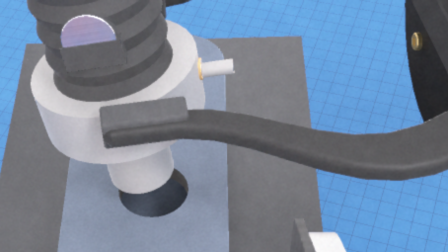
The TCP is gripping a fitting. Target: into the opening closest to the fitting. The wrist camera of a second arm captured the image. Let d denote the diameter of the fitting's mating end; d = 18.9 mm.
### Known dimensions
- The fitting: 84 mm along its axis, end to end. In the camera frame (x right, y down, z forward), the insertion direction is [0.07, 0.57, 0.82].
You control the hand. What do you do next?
Tilt the fitting's tail end 7 deg right and 8 deg towards the camera, pivoting on its leading end. Move the fitting 3 mm right and 3 mm away from the camera. Then push it straight in.
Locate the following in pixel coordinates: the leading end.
x=142, y=172
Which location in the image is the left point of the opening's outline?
x=118, y=193
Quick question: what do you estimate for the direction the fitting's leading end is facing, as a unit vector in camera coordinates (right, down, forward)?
[0.20, 0.65, 0.73]
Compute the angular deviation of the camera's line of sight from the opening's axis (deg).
41
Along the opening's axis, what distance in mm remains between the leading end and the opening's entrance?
12 mm
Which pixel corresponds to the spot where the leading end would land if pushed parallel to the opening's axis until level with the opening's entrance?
x=145, y=198
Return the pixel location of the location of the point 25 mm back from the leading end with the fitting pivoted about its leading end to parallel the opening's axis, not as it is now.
x=135, y=109
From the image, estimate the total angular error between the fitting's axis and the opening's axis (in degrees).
11
